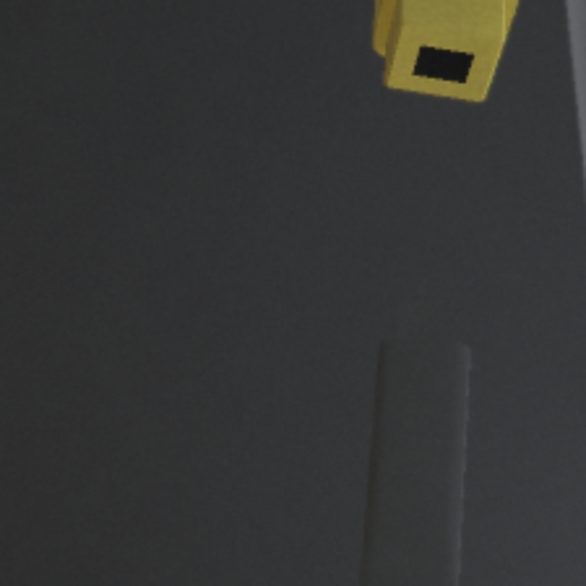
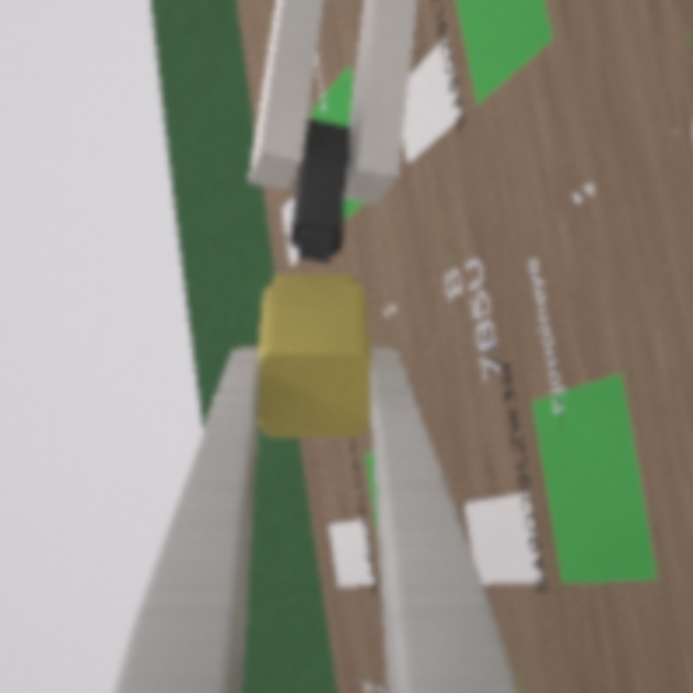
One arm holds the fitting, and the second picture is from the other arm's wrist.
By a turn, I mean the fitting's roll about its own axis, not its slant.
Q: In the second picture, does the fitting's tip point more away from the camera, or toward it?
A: Toward
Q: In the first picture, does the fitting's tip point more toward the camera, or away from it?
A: Away
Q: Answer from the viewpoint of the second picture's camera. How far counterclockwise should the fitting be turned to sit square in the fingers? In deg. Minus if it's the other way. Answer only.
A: 0
